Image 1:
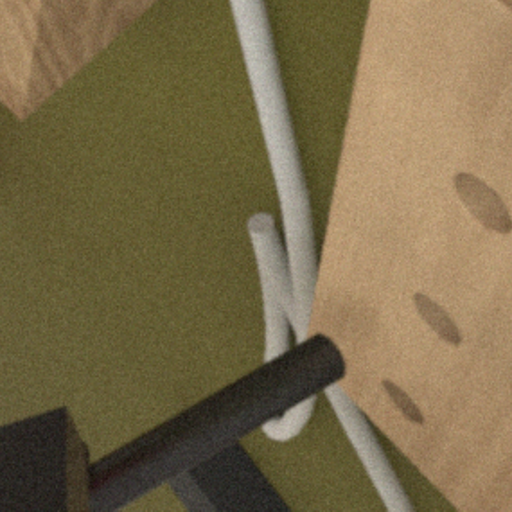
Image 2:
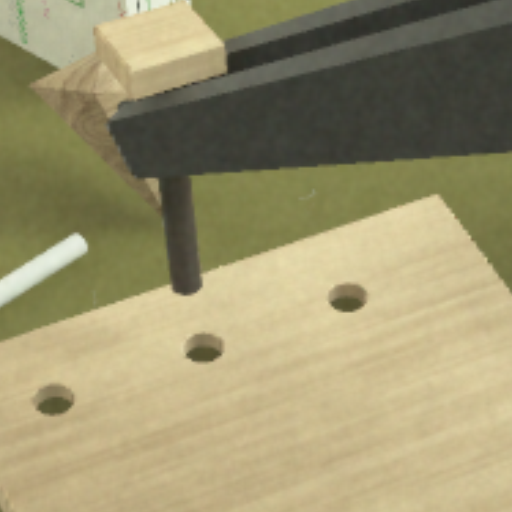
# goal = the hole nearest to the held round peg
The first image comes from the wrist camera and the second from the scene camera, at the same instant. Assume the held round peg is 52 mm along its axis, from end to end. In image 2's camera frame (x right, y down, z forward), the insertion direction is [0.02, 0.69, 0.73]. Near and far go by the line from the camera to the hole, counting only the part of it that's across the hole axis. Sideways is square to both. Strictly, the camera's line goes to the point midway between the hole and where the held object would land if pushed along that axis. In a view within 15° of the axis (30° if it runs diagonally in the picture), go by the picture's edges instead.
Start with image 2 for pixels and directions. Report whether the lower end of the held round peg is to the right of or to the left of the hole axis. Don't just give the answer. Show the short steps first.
Leading end at (187, 288), hole at (203, 346)
Gap along the axis ≈ 11.1 mm
Pushed straight in, it lands at (189, 330)
Its miss has a component of 12.6 px left
Scale that way ≈ 5.55 px/mm
Offset = 12.6 / 5.55 = 2.3 mm
=> left
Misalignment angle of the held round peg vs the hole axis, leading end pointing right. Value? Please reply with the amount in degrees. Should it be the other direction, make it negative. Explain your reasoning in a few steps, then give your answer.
Leading end at (187, 288)
50 mm back along its center line: (159, 45)
If it were straight, that would be at (174, 74)
The difference has a component of 14.6 px left
At about 6.14 px/mm, that's 14.6 / 6.14 = 2.4 mm
Its rear end leans asin(2.4 / 50) = 3° that way, so its leading end points right
=> +3
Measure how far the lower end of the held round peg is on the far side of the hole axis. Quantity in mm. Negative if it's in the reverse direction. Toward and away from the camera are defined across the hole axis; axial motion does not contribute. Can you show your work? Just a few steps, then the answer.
Image 2: leading end at (187, 288), hole at (203, 346)
Image 1: leading end at (334, 352), hole at (435, 319)
Let g be the gap along the axis, d the offset away from image 2's camera, and s the offset to the right in image 2
s ≈ -2.3 mm
In image 2 it looks 10.6 mm out along the axis: 0.67 g + 0.74 d = 10.6
In image 1 it looks 10.9 mm out along the axis: 0.93 g - 0.07 d - 0.37 s = 10.9
Solving: g = 11.1 mm, d = 4.3 mm
=> +4.3
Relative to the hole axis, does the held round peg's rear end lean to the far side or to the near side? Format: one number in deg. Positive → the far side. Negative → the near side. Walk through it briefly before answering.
Leading end at (187, 288)
50 mm back along its center line: (159, 45)
If it were straight, that would be at (174, 74)
The difference has a component of 33.1 px to the far side
At about 4.0 px/mm, that's 33.1 / 4.0 = 8.3 mm
Its rear end leans asin(8.3 / 50) = 10° that way, so its leading end points to the near side
=> +10
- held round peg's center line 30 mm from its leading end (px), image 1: (102, 488)
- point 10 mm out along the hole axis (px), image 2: (201, 308)
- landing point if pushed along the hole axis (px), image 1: (404, 292)
